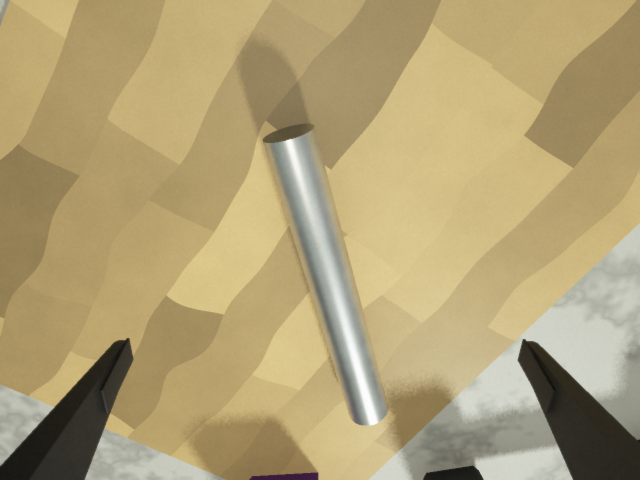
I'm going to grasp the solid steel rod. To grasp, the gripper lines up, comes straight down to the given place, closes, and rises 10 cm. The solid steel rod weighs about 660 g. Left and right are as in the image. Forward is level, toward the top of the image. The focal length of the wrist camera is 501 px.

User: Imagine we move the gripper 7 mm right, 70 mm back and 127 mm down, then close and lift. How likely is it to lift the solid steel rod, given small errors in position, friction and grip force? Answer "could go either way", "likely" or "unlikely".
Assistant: could go either way
